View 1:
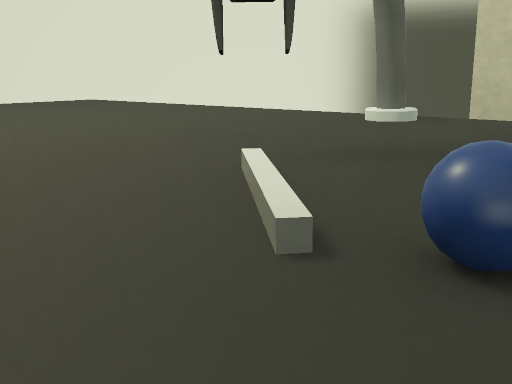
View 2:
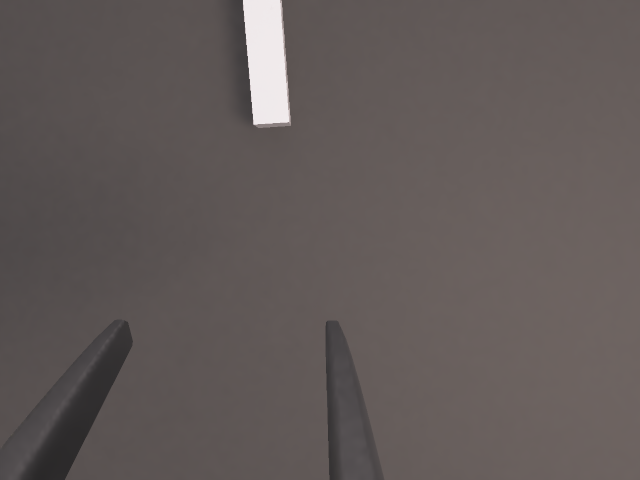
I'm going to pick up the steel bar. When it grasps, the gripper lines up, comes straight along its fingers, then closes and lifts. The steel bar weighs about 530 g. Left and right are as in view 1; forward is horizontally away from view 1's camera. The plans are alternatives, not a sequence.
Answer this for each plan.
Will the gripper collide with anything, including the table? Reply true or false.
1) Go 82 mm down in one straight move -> false
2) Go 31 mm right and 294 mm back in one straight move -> false
